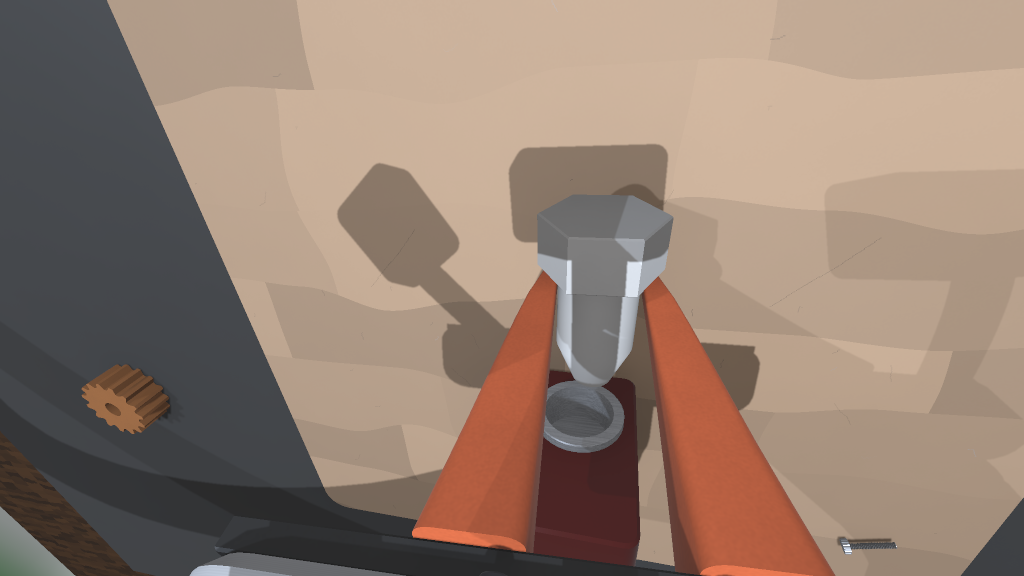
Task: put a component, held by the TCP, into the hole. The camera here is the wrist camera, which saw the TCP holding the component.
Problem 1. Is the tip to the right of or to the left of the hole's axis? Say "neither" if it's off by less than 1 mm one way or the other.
Right
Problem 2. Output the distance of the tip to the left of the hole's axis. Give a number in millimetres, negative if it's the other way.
-4
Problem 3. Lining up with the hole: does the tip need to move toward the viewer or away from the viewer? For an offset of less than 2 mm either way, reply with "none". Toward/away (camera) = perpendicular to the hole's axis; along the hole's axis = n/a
Away
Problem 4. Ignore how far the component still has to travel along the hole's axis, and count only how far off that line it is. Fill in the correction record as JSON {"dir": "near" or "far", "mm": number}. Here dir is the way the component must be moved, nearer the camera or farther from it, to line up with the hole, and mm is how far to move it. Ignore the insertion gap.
{"dir": "far", "mm": 9}
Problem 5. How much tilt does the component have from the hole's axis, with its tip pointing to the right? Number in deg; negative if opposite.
-0.8
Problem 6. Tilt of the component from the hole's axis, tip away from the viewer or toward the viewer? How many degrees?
Away, 1.4°
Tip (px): x=591, y=373
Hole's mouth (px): x=579, y=410
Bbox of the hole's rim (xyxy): [544, 386, 613, 437]
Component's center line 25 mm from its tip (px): x=595, y=317
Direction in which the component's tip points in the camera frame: [0.04, 0.85, 0.52]
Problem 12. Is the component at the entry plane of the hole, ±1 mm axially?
No
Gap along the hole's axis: 28 mm
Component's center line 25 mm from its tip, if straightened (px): x=594, y=316
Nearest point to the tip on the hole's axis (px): x=581, y=357
